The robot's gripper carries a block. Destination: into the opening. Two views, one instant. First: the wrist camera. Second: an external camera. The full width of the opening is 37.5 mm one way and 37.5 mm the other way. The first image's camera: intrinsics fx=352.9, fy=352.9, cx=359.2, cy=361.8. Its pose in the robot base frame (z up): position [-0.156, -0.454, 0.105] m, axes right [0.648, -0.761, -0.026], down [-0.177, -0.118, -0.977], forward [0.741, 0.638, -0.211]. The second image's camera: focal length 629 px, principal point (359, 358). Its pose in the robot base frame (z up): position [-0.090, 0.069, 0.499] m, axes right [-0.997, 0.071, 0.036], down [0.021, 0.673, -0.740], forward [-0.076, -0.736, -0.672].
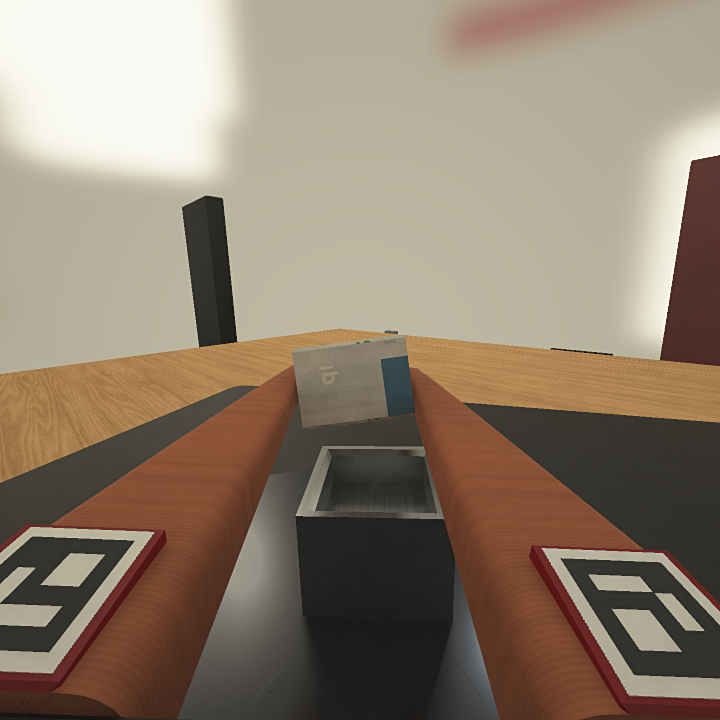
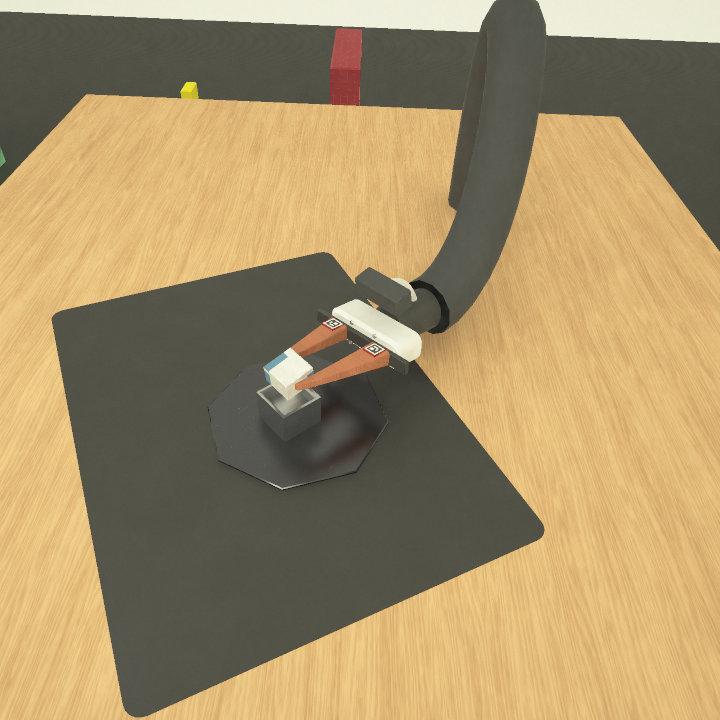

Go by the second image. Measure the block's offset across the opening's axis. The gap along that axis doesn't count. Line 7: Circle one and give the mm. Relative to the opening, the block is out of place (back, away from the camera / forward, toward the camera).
Forward, toward the camera, 4.5 mm
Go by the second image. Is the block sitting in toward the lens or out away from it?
in
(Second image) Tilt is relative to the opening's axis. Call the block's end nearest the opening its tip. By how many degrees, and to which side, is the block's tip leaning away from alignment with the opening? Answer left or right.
4 degrees, right
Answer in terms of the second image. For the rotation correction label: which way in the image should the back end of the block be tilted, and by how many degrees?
Right, 4°
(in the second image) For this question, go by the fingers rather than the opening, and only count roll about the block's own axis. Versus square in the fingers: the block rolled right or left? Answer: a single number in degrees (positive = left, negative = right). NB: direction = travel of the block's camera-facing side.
1
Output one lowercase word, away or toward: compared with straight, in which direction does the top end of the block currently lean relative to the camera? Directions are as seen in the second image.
toward
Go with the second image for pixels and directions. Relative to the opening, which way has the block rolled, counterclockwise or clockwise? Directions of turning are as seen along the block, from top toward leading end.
counterclockwise
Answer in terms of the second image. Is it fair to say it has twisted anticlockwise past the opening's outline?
Yes
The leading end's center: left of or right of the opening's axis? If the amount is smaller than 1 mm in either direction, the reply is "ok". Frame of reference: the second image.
right
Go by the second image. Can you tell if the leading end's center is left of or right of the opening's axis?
right
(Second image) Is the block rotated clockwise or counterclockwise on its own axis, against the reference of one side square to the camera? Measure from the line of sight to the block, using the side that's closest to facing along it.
counterclockwise
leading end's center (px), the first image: (360, 412)
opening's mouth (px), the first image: (376, 475)
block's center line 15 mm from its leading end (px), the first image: (354, 369)
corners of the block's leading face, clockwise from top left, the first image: (320, 410), (401, 399), (412, 416), (307, 429)
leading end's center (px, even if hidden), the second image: (290, 381)
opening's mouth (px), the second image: (288, 394)
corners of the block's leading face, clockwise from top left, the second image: (267, 380), (292, 362), (313, 381), (288, 400)
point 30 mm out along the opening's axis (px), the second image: (287, 373)
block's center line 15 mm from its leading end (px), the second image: (289, 372)
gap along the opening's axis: 23.4 mm
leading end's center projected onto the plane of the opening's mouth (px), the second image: (291, 397)
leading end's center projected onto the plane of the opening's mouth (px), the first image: (361, 474)
